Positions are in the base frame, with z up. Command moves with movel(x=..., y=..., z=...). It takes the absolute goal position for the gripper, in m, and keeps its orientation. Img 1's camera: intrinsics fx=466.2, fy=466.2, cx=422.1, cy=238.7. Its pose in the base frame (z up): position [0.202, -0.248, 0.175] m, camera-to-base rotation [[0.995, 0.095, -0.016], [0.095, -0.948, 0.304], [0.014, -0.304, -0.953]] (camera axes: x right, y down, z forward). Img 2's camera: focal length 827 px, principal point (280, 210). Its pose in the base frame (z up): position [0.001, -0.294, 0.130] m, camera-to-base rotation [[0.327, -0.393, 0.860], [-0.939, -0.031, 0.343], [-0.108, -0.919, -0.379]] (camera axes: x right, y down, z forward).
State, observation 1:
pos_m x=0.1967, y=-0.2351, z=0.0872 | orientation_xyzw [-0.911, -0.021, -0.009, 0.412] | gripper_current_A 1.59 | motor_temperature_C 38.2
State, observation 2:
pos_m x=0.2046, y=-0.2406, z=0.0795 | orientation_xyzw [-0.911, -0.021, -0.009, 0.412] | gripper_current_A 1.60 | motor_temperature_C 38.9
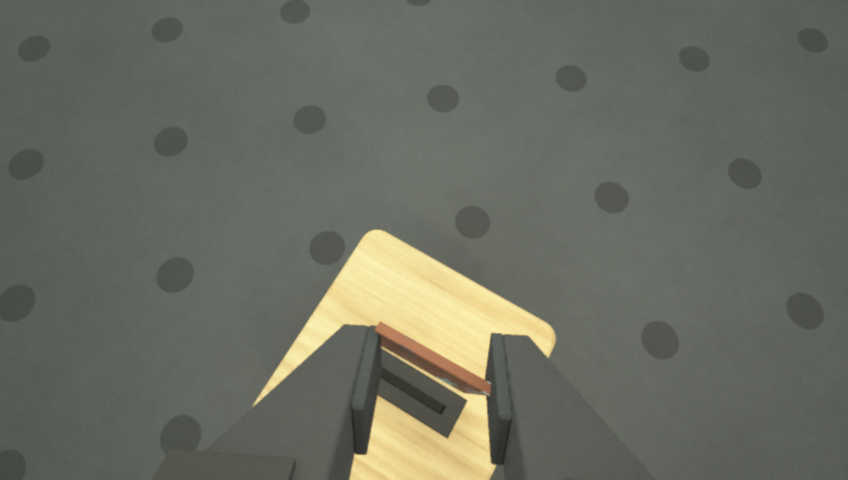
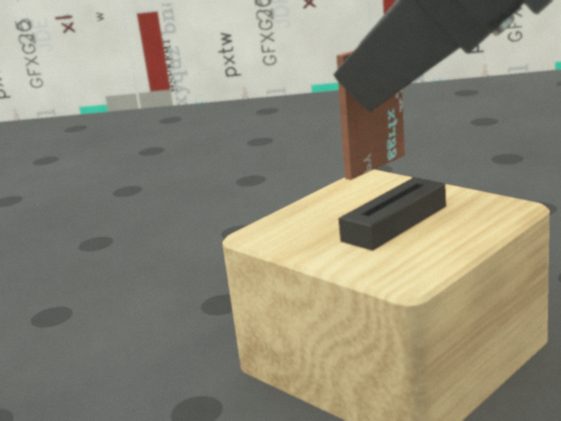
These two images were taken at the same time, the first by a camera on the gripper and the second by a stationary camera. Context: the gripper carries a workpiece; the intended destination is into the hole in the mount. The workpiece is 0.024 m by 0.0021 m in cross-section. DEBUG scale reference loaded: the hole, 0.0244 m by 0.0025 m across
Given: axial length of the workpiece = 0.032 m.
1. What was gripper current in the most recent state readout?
1.60 A
